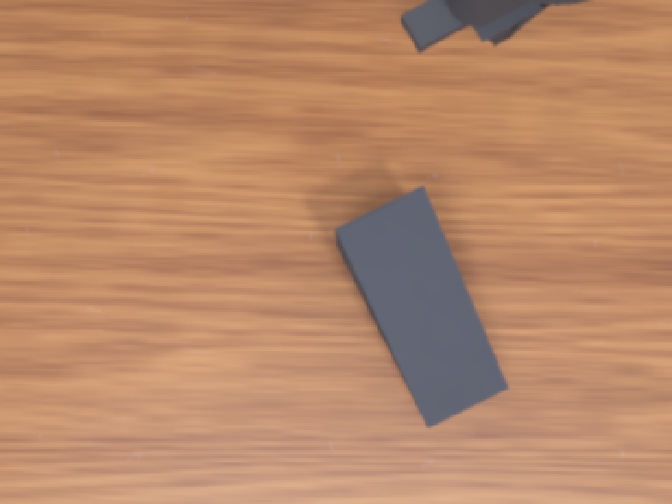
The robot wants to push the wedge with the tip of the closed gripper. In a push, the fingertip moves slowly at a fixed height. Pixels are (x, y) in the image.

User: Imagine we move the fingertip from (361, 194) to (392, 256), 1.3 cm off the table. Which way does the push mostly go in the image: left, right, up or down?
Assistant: down

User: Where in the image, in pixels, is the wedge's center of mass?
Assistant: (410, 286)

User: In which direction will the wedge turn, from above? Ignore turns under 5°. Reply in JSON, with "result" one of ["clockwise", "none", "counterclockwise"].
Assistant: {"result": "none"}
